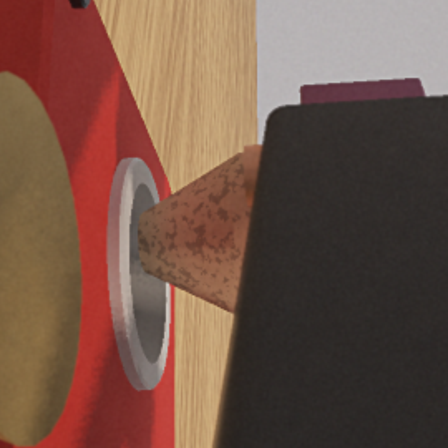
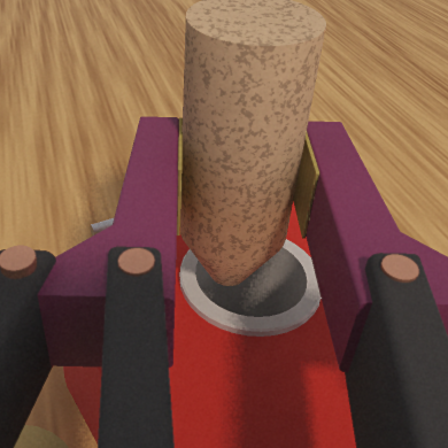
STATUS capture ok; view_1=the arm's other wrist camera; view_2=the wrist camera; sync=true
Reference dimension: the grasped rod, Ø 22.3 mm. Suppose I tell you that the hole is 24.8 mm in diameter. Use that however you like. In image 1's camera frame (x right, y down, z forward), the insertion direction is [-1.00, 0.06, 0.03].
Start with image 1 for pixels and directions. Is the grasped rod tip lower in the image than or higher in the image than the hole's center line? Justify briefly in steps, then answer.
Tip at x=144, y=242, hole at x=149, y=273
Gap along the axis ≈ 0.2 mm
Pushed straight in, it lands at x=143, y=243
Its miss has a component of 30.8 px toward the top of the picture
Scale that way ≈ 7.37 px/mm
Offset = 30.8 / 7.37 = 4.2 mm
Final answer: Higher
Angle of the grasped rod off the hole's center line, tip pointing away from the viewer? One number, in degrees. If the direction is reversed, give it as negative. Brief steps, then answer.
Tip at x=144, y=242
10 mm back along its center line: x=219, y=238
If it were straight, that would be at x=219, y=238
The difference has a component of 0.1 px toward the viewer
At about 0.83 px/mm, that's 0.1 / 0.83 = 0.1 mm
Its rear end leans asin(0.1 / 10) = 1° that way, so its tip points away from the viewer
Final answer: 1
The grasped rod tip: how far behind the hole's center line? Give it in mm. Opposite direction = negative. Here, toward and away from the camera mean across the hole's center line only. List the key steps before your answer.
Image 1: tip at x=144, y=242, hole at x=149, y=273
Image 2: tip at x=227, y=272, hole at x=250, y=273
Let g be the gap along the axis, d the offset away from image 1's camera, and s the offset downward in image 1
s ≈ -4.2 mm
In image 1 it looks -0.4 mm out along the axis: 0.98 g + 0.19 d = -0.4
In image 2 it looks -0.6 mm out along the axis: 0.72 g + 0.63 d - 0.29 s = -0.6
Solving: g = 0.2 mm, d = -3.1 mm
Final answer: -3.1
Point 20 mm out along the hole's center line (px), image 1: x=294, y=265
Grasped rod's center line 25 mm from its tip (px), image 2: x=237, y=182
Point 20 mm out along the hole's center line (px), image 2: x=261, y=203
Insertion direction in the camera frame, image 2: [-0.03, 0.80, 0.60]
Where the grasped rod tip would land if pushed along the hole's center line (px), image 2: x=227, y=273
